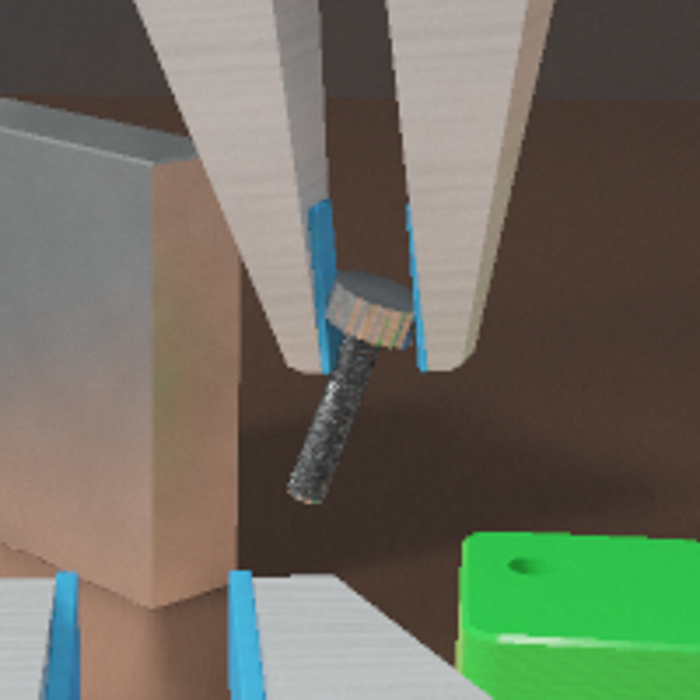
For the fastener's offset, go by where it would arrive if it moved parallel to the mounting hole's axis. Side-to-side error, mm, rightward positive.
-34.8 mm
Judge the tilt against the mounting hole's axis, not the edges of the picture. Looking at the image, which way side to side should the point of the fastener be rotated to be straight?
Right
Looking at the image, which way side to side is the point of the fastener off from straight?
Left
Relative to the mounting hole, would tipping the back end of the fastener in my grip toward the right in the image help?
No
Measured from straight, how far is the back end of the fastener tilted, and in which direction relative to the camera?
4°, toward the camera
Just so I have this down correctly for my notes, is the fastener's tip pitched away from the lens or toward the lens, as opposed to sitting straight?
Away
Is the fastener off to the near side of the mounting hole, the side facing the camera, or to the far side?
far
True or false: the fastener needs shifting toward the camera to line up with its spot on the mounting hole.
True
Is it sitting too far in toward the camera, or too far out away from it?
Too far out away from it
